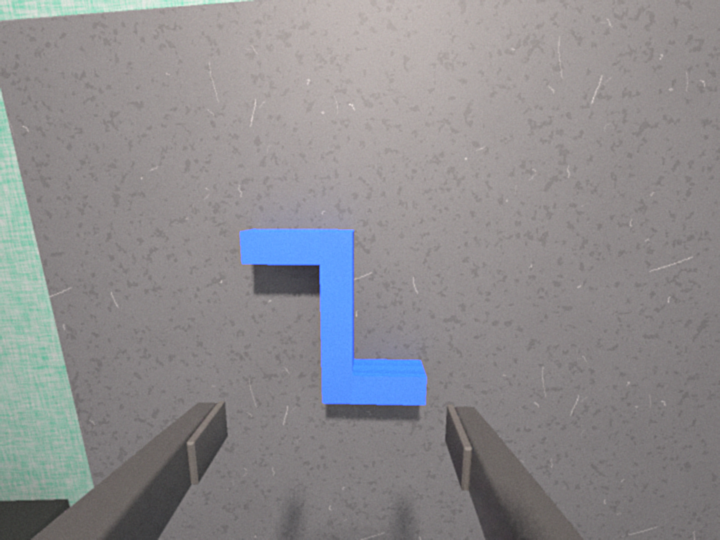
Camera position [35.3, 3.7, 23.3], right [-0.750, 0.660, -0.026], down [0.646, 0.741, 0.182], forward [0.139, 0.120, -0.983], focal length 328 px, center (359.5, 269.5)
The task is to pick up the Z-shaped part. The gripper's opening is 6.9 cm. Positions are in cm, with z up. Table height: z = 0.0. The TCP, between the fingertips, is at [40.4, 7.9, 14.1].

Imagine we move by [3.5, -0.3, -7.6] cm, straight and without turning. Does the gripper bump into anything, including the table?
No

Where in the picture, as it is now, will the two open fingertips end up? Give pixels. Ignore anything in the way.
[237, 366] and [360, 368]

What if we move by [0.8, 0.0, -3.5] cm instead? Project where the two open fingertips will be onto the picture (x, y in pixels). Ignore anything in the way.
[248, 377] and [411, 380]

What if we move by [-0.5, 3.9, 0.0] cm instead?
[320, 489] and [532, 494]
